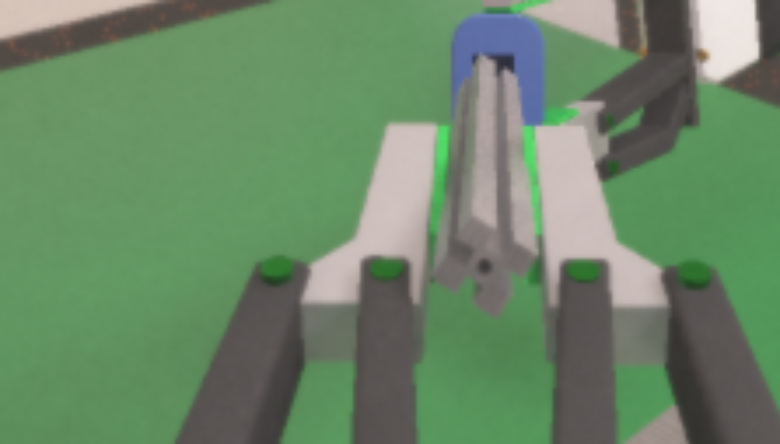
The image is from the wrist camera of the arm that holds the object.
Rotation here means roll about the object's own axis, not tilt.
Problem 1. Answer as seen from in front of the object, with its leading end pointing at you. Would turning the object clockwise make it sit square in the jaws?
yes
